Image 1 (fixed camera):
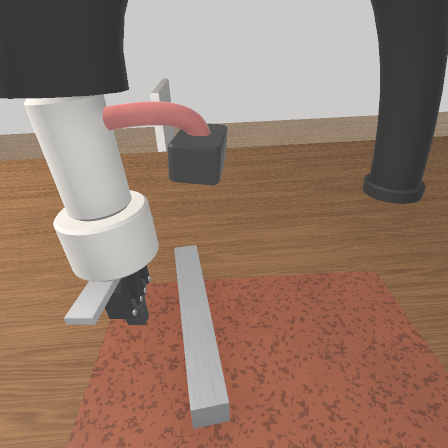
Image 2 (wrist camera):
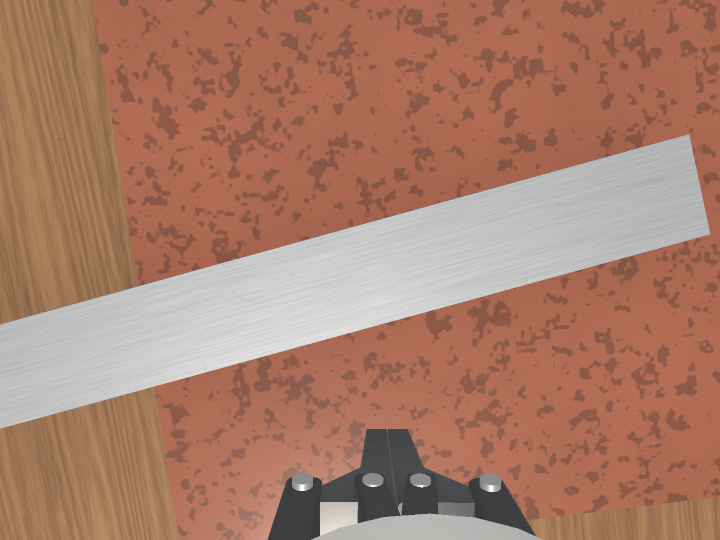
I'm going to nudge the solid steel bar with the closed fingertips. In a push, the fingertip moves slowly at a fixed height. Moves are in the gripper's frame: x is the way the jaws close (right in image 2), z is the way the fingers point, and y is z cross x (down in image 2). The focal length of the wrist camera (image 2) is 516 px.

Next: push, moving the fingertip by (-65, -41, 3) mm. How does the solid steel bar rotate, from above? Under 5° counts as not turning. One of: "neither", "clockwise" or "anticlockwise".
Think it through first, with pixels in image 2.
The push goes from (386, 456) to (145, 305).
In image 2, it goes mostly left.
The center of mass is at (337, 279).
The push's line passes below the center of mass.
Pushing left, below the center of mass, turns it clockwise.
Answer: clockwise
